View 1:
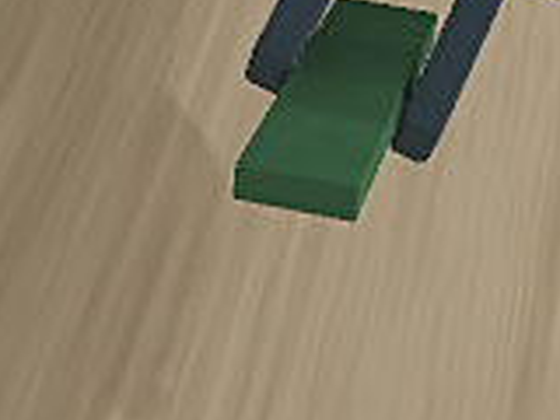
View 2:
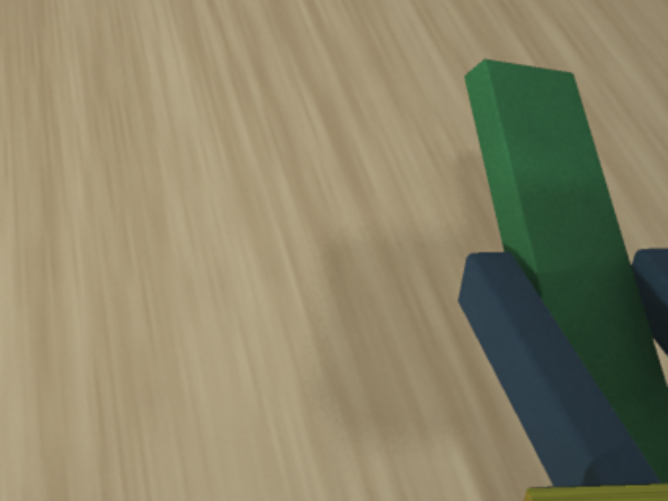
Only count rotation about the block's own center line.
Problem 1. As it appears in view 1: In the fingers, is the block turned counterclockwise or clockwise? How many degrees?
16° counterclockwise
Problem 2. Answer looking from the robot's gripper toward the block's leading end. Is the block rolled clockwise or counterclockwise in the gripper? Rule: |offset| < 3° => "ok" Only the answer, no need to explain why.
Clockwise
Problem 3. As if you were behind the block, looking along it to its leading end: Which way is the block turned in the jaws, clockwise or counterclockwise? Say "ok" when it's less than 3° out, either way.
Clockwise
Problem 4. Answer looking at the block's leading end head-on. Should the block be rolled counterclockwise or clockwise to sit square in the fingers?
Clockwise
